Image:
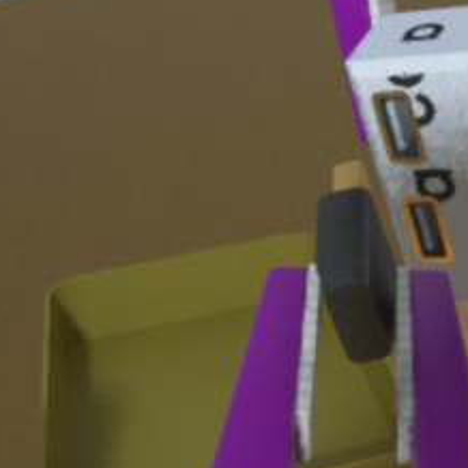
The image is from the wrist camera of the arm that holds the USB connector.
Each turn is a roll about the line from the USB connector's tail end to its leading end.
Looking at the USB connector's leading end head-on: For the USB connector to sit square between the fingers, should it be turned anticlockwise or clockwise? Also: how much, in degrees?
17° anticlockwise
